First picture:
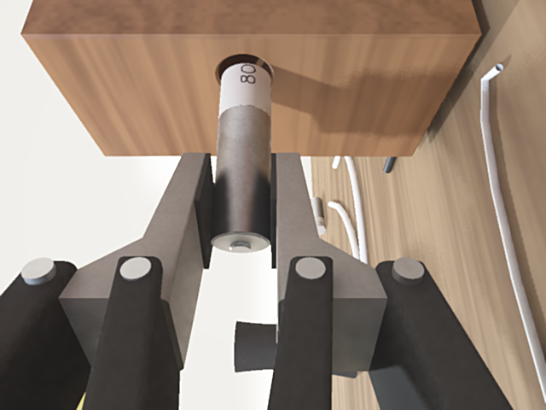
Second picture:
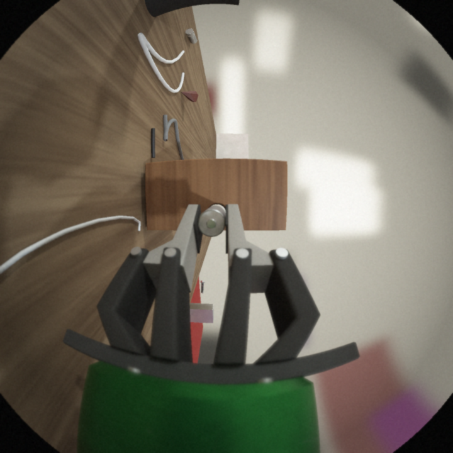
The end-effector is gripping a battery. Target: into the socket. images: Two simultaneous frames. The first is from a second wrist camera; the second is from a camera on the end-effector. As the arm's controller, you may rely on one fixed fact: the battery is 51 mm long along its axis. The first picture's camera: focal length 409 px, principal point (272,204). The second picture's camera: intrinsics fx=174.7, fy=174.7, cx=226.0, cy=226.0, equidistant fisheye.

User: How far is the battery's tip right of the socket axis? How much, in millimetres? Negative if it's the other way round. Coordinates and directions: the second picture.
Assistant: -0.6
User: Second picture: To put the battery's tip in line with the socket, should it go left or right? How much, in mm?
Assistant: right, 0.6 mm
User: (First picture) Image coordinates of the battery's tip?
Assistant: (246,80)
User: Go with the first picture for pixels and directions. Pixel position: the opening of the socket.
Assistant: (244,76)
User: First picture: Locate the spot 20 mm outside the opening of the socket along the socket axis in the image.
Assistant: (242,133)
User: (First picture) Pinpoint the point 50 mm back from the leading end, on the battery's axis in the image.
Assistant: (240,244)
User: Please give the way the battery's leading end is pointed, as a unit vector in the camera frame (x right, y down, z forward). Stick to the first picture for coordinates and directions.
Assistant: [0.00, -0.90, 0.43]
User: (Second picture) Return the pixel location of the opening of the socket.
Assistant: (217,213)
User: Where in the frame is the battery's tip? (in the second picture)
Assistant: (216,213)
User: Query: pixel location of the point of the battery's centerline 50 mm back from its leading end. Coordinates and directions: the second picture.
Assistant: (211,223)
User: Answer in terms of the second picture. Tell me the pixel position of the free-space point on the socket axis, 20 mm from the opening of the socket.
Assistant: (216,216)
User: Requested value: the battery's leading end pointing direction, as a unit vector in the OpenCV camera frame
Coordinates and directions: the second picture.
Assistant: [0.00, -0.18, 0.98]
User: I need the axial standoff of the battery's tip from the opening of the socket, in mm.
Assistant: 1.7 mm
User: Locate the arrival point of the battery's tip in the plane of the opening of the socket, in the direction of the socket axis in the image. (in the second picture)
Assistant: (216,213)
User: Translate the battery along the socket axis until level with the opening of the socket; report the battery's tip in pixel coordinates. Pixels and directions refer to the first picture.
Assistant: (246,76)
